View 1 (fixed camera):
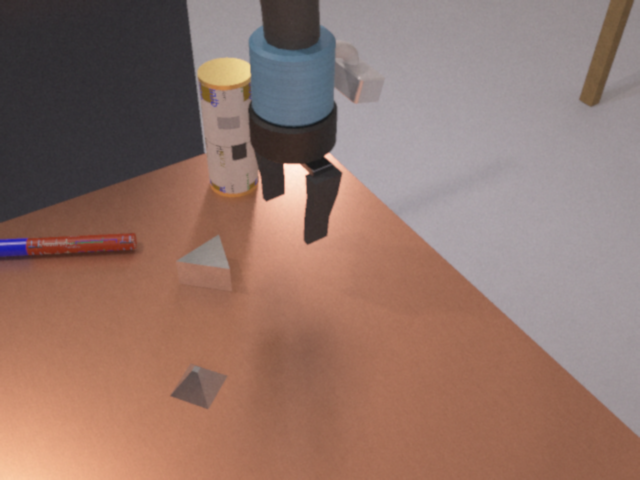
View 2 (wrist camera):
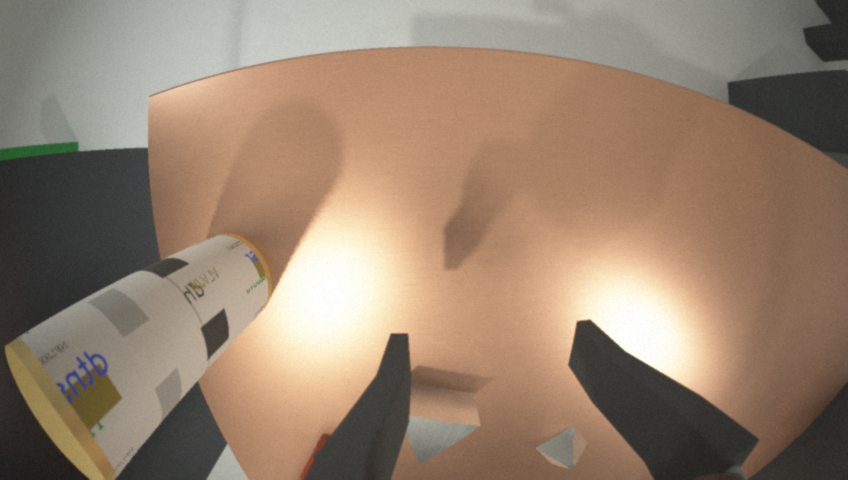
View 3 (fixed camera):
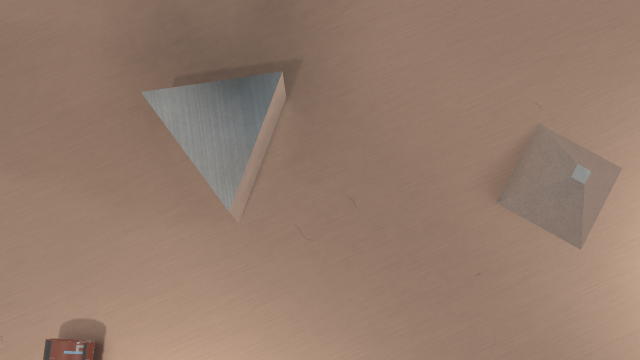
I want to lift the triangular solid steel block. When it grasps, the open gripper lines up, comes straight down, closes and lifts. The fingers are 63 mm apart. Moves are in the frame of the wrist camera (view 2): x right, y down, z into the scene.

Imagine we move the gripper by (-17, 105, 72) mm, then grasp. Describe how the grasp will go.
The fingers miss it, and close on air.

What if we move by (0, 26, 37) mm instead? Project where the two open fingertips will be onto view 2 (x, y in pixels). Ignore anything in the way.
(413, 377) and (536, 368)

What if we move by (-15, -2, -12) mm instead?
(364, 363) and (550, 353)
